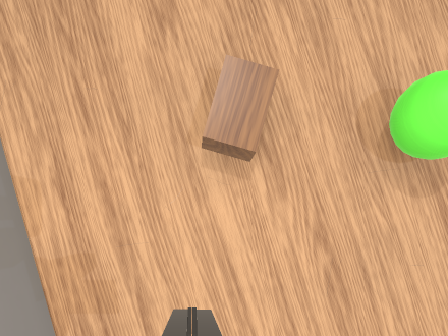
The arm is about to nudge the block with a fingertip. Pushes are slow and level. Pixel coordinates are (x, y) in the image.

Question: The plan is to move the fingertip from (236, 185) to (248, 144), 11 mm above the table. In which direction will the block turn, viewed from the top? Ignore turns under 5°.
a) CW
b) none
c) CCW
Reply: c
